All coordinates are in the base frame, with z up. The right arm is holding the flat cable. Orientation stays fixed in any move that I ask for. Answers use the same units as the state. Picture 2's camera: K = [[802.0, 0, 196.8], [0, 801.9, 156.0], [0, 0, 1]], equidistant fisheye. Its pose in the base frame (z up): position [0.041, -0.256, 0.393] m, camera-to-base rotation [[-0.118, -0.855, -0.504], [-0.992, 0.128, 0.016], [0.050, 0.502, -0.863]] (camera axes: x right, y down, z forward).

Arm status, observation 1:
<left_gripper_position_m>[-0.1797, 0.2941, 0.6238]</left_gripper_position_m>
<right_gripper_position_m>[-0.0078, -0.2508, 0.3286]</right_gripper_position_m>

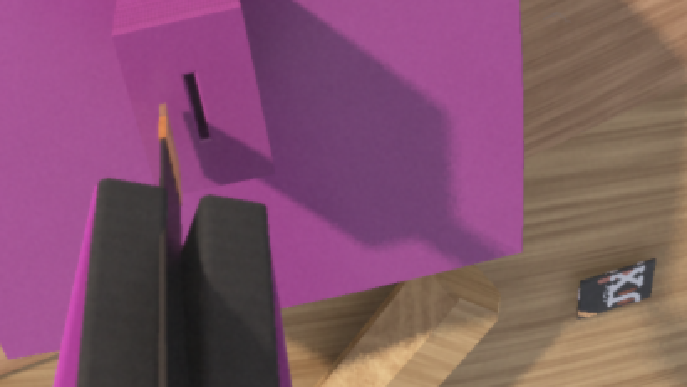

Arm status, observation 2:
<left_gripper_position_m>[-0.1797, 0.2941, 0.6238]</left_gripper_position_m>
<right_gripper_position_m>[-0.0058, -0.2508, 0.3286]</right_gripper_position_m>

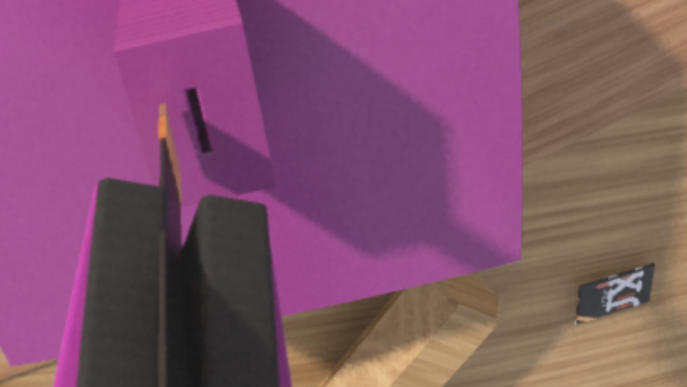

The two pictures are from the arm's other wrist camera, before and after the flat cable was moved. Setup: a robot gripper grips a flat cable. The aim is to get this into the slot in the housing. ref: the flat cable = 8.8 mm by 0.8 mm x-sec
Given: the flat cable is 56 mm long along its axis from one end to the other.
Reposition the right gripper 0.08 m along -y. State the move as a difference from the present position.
[0.0000, -0.0800, 0.0000]
